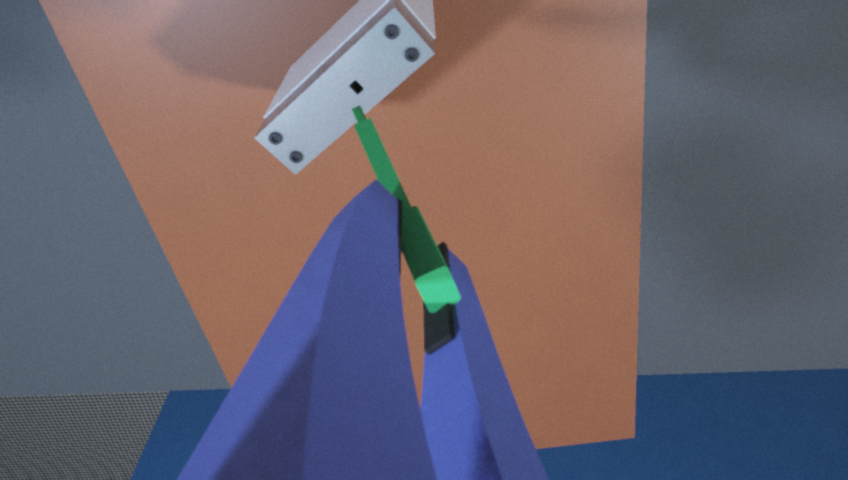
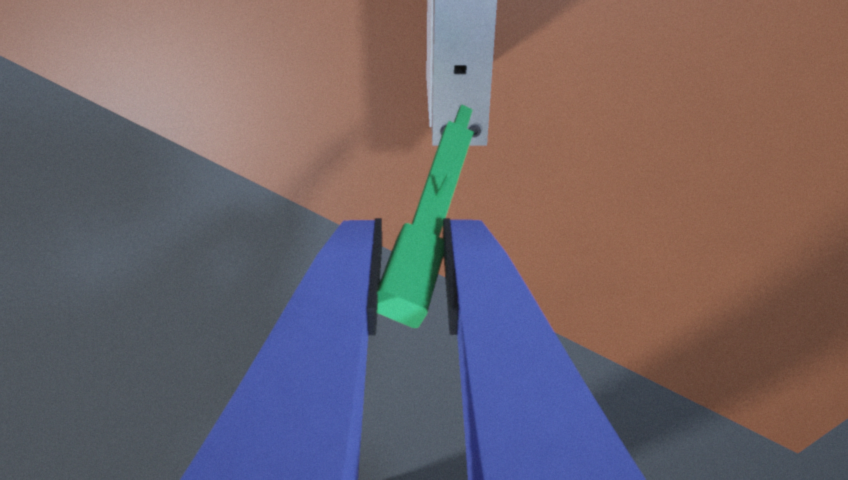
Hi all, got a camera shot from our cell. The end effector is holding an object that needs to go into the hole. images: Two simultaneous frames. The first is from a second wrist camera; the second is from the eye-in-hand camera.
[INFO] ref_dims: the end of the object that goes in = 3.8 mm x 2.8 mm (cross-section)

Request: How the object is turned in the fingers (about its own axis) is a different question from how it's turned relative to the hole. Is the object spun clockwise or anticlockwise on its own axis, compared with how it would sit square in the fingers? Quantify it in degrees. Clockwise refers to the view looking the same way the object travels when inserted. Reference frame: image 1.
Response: 21 degrees clockwise

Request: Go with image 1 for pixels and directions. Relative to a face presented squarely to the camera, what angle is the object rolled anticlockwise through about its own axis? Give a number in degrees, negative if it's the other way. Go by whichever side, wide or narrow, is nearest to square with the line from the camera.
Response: 0

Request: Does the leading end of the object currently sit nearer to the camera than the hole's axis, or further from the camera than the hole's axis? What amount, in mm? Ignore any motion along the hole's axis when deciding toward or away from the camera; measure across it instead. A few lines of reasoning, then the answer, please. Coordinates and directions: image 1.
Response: Image 1: leading end at (358, 112), hole at (356, 87)
Image 2: leading end at (465, 110), hole at (460, 69)
Let g be the gap along the axis, d the offset away from image 1's camera, and s the offset to the right in image 1
s ≈ 2.1 mm
In image 1 it looks 6.5 mm out along the axis: 0.35 g + 0.94 d - 0.01 s = 6.5
In image 2 it looks 11.1 mm out along the axis: 0.3 g - 0.9 d + 0.31 s = 11.1
Solving: g = 26.3 mm, d = -2.8 mm
So: 2.8 mm nearer

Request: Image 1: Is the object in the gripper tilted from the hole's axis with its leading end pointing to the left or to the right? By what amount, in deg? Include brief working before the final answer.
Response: Leading end at (358, 112)
50 mm back along its center line: (402, 209)
If it were straight, that would be at (339, 201)
The difference has a component of 63.8 px to the right
At about 4.59 px/mm, that's 63.8 / 4.59 = 13.9 mm
Its tail end leans asin(13.9 / 50) = 16° that way, so its leading end points to the left
So: 16 degrees left

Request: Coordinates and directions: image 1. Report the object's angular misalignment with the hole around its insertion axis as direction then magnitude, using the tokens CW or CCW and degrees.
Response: CW 22
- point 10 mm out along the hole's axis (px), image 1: (353, 98)
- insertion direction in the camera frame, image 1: [-0.01, -0.56, 0.83]
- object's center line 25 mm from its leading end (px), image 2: (449, 159)
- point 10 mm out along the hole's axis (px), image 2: (462, 79)
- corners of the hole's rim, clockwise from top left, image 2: (453, 64), (466, 64), (466, 74), (453, 74)
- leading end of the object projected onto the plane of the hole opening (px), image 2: (459, 80)
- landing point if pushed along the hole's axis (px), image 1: (364, 80)
